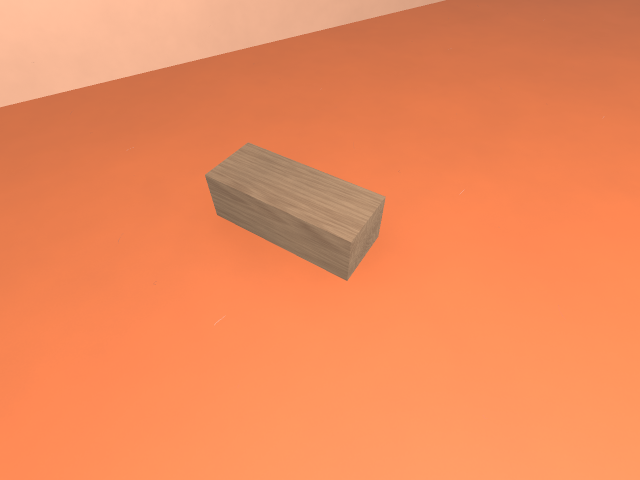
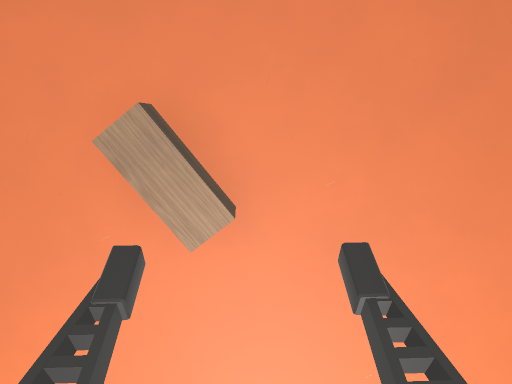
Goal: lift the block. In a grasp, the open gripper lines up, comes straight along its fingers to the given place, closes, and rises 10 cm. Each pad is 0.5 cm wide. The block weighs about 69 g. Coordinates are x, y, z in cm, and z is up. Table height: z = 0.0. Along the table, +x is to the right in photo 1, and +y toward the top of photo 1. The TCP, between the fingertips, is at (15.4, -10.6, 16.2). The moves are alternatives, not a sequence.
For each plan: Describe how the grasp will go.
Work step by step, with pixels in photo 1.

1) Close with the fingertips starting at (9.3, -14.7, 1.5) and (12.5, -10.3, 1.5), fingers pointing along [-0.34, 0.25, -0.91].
Open fingertips: (263, 233) and (321, 181)
Their height above the table: 1.5 cm
Way in: clear.
The fingers overlap it by 2.0 cm from their tips.
Width at the pads: 3.8 cm
Once gripped, the pads press on it head-on.
Weight: about 69 g
Center of mass: (294, 206)
The pads can hold that.
Answer: It's held firmly, and lifts cleanly.

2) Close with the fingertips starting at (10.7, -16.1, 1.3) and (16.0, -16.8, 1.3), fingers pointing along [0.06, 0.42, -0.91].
Open fingertips: (286, 257) and (390, 268)
Their height above the table: 1.3 cm
Way in: clear.
The fingers overlap it by 1.0 cm from their tips.
They meet a corner or a slope.
That's too steep for friction to hold.
Answer: It slips out as the fingers close.

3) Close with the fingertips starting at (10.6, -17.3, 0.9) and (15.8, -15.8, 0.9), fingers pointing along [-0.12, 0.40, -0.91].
Open fingertips: (284, 280) and (381, 256)
Their height above the table: 0.9 cm
Way in: clear.
The fingers overlap it by 1.4 cm from their tips.
They meet a corner or a slope.
That's too steep for friction to hold.
Answer: It slips out as the fingers close.

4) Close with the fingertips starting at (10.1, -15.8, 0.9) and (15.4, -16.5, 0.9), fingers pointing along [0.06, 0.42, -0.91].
Open fingertips: (276, 257) and (377, 267)
Their height above the table: 0.9 cm
Way in: clear.
The fingers overlap it by 1.6 cm from their tips.
They only catch its edge, so the first finger pushes it aside.
Answer: A finger catches its edge, and pushes it aside.

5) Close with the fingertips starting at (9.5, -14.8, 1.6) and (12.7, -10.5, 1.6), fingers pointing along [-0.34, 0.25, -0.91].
Open fingertips: (266, 233) and (325, 182)
Their height above the table: 1.6 cm
Way in: clear.
The fingers overlap it by 1.9 cm from their tips.
Width at the pads: 3.8 cm
Once gripped, the pads press on it about 5° from head-on.
Weight: about 69 g
Center of mass: (294, 206)
The pads can hold that.
Answer: It's held firmly, and lifts cleanly.

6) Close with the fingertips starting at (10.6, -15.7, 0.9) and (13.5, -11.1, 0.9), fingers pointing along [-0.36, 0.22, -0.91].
Open fingertips: (287, 256) and (336, 198)
Their height above the table: 0.9 cm
Way in: clear.
The fingers overlap it by 2.7 cm from their tips.
Width at the pads: 3.7 cm
Once gripped, the pads press on it head-on.
Weight: about 69 g
Center of mass: (294, 206)
The pads can hold that.
Answer: It's held firmly, and lifts cleanly.

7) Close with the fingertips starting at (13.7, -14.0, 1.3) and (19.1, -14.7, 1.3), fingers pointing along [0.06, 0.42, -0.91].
Open fingertips: (343, 228) and (440, 237)
Their height above the table: 1.3 cm
Way in: a finger hits the block at (340, 220).
Answer: A finger hits the block on the way in.

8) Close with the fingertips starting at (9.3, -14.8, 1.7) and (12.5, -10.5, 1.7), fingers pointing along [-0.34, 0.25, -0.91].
Open fingertips: (262, 233) and (321, 182)
Their height above the table: 1.7 cm
Way in: clear.
The fingers overlap it by 1.8 cm from their tips.
Width at the pads: 3.8 cm
Once gripped, the pads press on it head-on.
Weight: about 69 g
Center of mass: (294, 206)
The pads can hold that.
Answer: It's held firmly, and lifts cleanly.
